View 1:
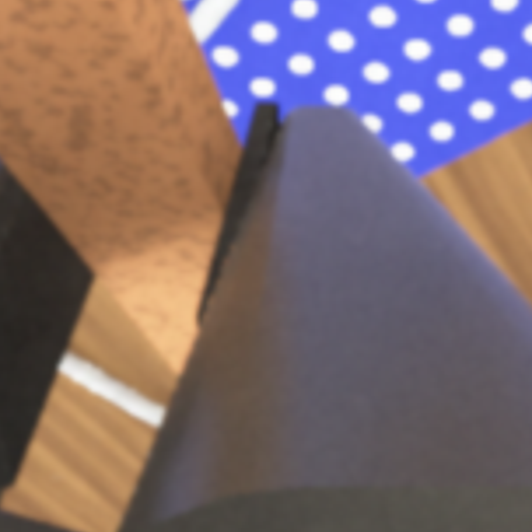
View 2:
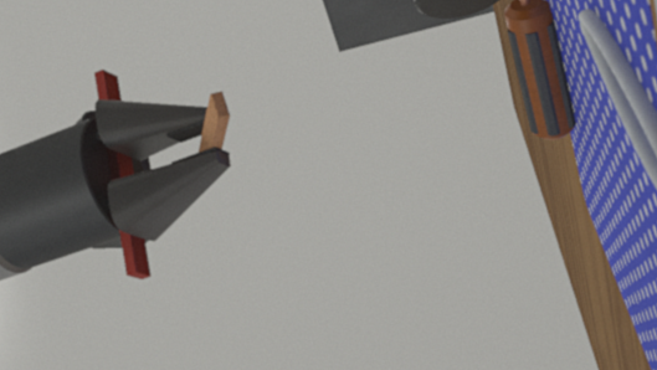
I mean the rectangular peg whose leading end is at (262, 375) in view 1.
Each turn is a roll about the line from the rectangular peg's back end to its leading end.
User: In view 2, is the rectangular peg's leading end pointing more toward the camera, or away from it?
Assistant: Toward
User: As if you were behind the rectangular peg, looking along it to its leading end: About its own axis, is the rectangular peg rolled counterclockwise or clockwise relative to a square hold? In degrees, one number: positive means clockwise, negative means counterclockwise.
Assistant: 6
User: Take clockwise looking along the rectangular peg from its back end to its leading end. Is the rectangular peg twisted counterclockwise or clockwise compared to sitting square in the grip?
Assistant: Clockwise
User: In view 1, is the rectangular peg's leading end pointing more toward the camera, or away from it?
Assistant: Away
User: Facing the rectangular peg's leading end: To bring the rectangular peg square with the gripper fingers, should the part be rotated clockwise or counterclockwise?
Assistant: Clockwise
